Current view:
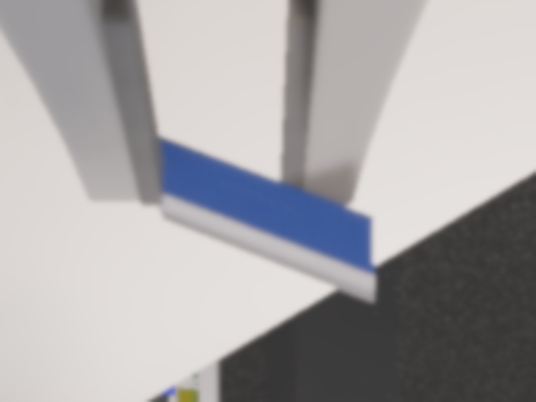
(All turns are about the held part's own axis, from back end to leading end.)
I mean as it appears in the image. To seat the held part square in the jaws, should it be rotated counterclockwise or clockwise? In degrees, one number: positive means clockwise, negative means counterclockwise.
-23
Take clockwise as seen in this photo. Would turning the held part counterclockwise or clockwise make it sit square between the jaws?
counterclockwise
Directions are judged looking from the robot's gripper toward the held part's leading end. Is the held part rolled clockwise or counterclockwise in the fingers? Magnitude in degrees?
clockwise, 23°
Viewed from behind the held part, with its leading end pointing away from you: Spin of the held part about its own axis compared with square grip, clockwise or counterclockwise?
clockwise
